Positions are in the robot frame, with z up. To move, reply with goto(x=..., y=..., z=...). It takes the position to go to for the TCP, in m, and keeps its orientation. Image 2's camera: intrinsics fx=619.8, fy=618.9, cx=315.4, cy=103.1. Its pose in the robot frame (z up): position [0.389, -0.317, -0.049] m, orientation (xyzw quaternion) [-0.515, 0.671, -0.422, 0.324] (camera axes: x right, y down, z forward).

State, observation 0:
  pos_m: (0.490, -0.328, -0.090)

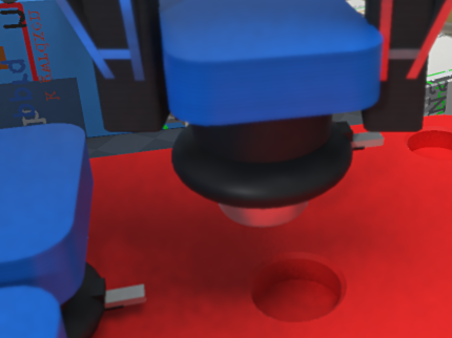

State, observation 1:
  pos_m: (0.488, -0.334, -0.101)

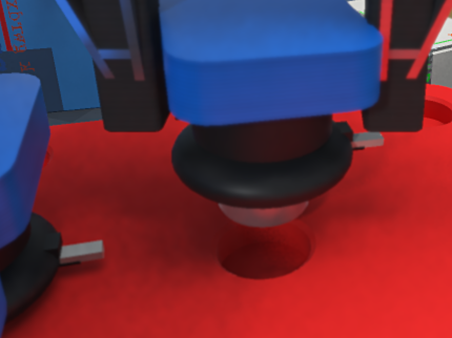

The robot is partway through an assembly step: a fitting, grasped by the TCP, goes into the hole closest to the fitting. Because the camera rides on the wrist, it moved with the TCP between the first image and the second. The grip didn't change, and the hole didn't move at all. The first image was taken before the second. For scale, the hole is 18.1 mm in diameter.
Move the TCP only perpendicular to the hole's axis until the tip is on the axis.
goto(x=0.482, y=-0.333, z=-0.101)
